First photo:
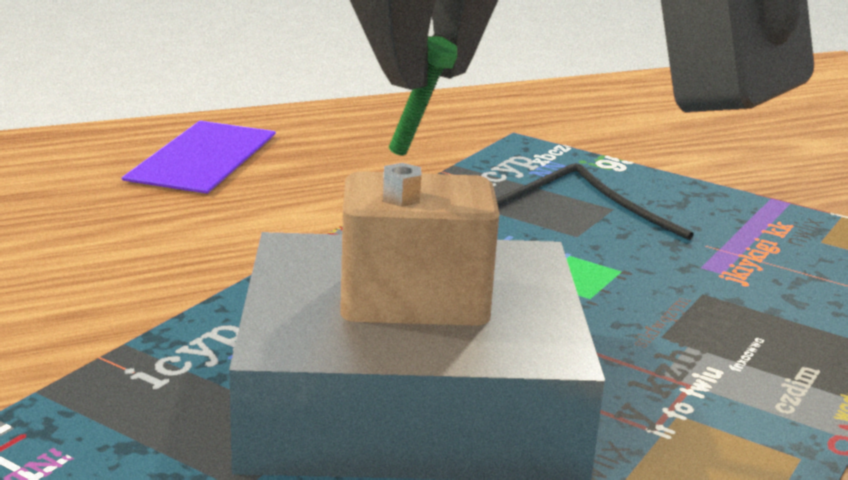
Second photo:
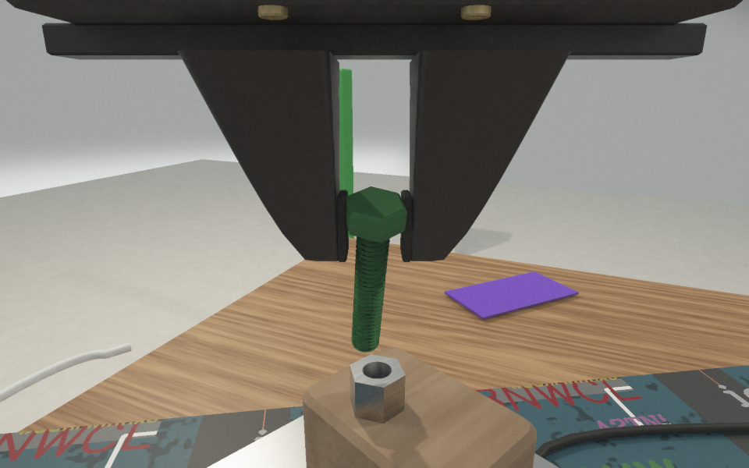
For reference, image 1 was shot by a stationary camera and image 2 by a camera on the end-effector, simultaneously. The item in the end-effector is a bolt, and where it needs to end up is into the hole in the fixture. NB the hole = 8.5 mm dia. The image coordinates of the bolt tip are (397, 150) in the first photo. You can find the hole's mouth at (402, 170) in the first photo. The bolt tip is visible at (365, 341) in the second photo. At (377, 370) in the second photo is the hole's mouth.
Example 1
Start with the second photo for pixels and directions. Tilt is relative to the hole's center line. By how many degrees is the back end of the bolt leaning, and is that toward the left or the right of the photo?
3.4°, toward the right.
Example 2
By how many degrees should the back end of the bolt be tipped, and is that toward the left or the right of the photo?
3.4°, toward the left.
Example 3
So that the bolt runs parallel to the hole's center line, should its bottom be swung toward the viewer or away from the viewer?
Toward
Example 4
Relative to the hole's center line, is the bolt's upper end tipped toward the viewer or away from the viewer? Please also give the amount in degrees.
20.2° toward
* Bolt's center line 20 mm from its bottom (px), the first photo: (415, 107)
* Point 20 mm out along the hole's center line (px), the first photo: (404, 121)
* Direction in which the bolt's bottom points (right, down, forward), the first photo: [-0.35, 0.76, 0.55]
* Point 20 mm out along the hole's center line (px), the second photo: (377, 307)
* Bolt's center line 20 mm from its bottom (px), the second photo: (369, 291)
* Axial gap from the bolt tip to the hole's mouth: 9.2 mm
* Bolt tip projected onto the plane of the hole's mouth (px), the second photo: (365, 369)
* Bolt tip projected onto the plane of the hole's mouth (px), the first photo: (396, 172)
